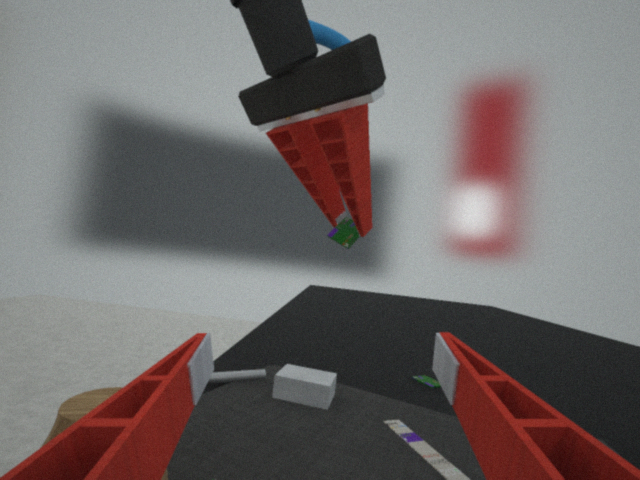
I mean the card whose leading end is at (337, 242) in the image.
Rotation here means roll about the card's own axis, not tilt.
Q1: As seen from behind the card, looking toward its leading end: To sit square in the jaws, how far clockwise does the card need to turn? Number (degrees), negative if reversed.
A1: 31.2
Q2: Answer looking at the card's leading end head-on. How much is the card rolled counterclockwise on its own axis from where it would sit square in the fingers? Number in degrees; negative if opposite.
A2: -31.2
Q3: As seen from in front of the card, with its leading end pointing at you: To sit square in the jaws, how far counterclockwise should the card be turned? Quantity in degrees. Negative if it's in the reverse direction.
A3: 31.2
